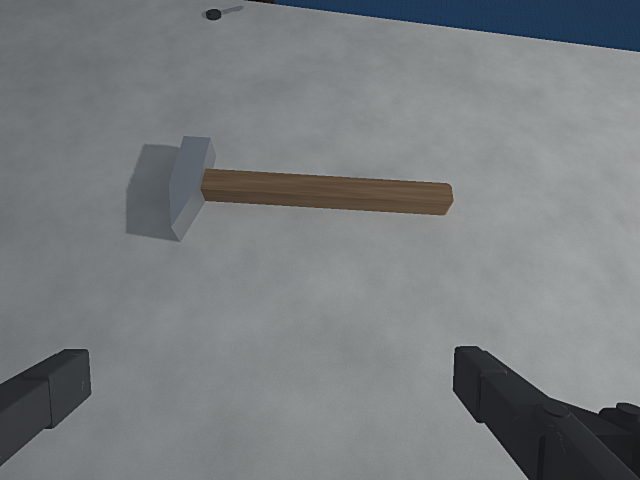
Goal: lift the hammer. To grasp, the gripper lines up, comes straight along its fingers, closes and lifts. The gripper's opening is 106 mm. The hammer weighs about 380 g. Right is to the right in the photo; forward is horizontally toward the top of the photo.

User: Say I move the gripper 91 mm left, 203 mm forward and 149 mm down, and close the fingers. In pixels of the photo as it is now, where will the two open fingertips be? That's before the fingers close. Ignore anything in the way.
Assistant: (138, 161) and (258, 162)

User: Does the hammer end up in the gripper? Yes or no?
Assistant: Yes

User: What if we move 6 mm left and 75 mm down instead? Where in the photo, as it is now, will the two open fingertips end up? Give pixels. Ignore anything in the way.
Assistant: (160, 401) and (387, 398)

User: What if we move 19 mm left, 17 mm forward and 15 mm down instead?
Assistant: (70, 326) and (376, 325)

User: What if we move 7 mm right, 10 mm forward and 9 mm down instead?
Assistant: (137, 343) and (461, 341)

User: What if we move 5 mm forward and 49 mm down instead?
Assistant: (155, 379) and (411, 377)

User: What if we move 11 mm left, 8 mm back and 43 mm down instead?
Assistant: (111, 413) and (390, 410)

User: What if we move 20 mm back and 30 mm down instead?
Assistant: (118, 452) and (433, 447)

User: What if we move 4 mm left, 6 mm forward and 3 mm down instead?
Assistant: (87, 353) and (431, 350)
